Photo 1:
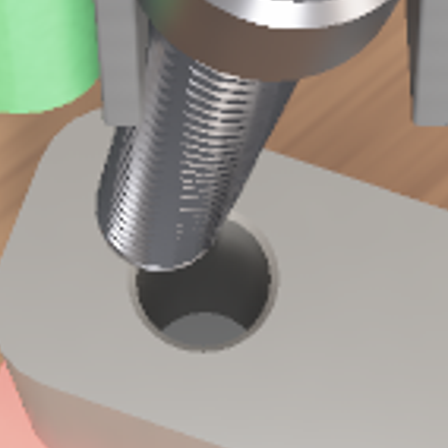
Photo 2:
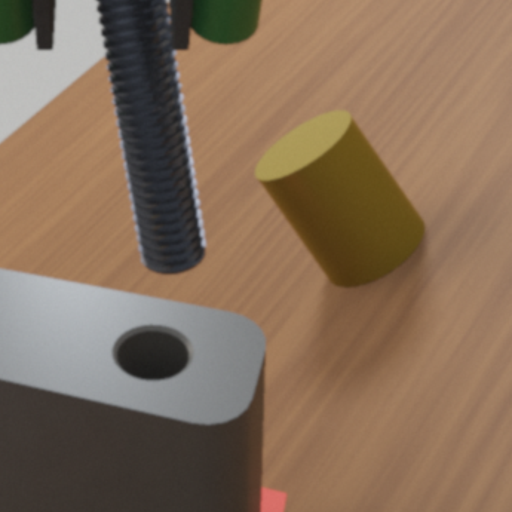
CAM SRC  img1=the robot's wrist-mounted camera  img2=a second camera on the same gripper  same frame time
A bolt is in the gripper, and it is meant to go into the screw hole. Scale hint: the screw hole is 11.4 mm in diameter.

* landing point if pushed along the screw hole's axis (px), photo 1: x=163, y=269
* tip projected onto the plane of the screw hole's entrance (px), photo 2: x=174, y=353
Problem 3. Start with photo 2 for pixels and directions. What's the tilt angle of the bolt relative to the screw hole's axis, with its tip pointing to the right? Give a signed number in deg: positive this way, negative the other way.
8
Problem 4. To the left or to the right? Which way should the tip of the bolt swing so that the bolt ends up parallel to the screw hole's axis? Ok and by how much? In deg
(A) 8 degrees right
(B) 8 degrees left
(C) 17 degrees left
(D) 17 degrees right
B
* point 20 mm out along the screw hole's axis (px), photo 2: x=150, y=240
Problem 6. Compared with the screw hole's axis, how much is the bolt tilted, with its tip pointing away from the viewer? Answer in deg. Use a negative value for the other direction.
0
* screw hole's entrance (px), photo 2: x=152, y=351
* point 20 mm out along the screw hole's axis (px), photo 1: x=202, y=211
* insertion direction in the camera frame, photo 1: [-0.03, 0.38, 0.93]
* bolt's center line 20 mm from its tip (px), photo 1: x=191, y=129
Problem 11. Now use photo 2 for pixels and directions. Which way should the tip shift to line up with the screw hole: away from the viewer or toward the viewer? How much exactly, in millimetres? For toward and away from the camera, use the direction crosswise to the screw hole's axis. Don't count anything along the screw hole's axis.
0.5 mm away
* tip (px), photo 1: x=158, y=210
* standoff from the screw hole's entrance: 17.8 mm
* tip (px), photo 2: x=173, y=255
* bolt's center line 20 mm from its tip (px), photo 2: x=154, y=137
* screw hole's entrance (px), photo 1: x=203, y=277
